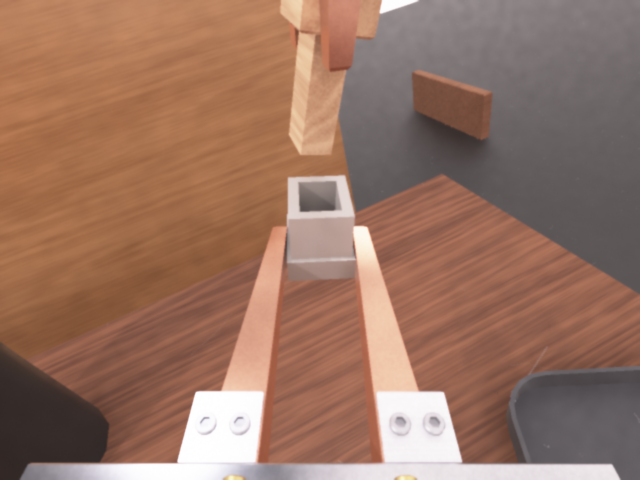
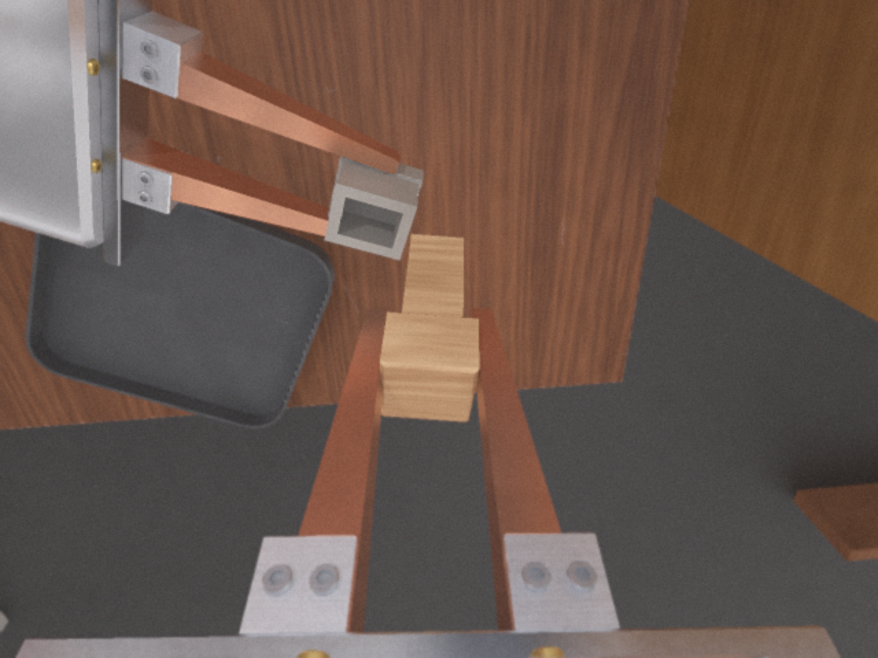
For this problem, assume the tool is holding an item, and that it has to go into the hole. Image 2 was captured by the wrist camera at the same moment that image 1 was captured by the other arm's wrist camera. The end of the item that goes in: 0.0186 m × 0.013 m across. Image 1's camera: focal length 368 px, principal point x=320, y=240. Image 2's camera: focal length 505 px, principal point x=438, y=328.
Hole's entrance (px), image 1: x=318, y=195
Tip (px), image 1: x=309, y=144
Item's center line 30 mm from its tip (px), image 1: x=319, y=69
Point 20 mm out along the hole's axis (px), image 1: x=318, y=147
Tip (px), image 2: x=436, y=250
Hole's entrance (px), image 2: x=369, y=223
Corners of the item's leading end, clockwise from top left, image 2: x=411, y=233, x=463, y=238, x=460, y=265, x=410, y=261
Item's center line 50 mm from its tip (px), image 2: x=429, y=359
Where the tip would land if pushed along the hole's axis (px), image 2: x=436, y=236
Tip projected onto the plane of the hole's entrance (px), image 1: x=309, y=164
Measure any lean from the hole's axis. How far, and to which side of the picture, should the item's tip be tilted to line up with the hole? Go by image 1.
8° to the right
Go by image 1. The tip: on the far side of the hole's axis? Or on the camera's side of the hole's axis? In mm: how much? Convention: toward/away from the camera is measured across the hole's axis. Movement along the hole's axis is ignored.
Far side, 24.8 mm
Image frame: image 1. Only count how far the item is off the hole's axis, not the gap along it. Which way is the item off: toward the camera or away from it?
Away from the camera, 24.8 mm.
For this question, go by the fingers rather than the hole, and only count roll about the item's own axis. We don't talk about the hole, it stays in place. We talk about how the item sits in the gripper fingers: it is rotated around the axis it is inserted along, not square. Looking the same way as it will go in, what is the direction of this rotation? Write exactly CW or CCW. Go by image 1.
CW
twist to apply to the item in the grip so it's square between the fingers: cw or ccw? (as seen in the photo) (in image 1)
ccw
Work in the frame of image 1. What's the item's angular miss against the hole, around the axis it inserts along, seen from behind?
14 degrees counterclockwise
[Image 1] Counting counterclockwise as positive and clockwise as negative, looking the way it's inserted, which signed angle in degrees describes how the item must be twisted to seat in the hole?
-14°
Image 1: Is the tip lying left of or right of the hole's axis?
Left
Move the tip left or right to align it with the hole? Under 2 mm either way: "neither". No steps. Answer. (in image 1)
Right
